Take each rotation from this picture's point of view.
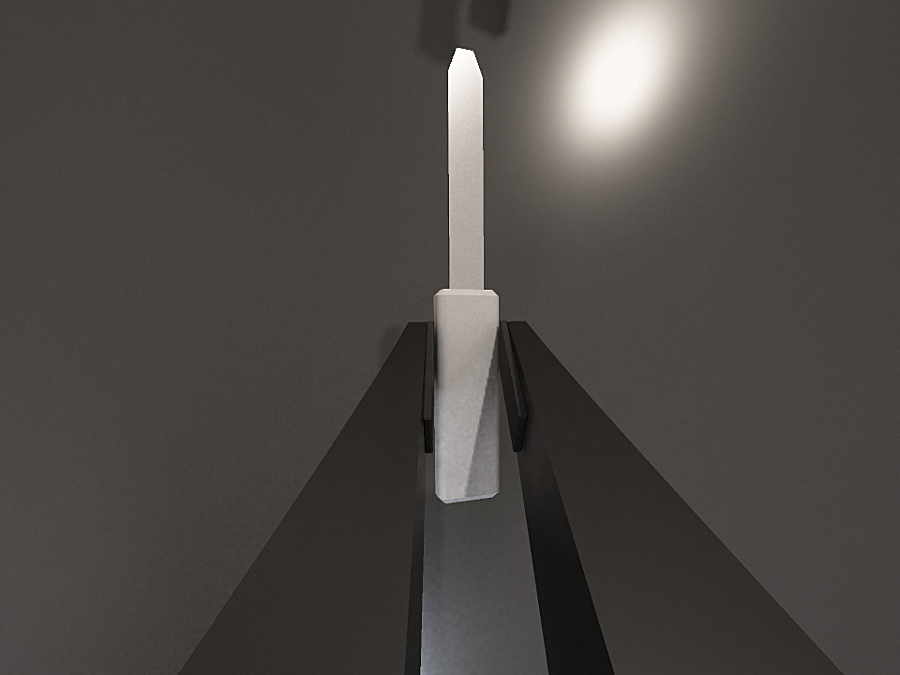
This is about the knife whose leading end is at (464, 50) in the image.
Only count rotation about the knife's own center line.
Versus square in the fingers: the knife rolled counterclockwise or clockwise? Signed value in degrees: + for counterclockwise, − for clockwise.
-15
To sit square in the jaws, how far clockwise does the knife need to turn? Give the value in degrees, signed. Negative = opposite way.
-15
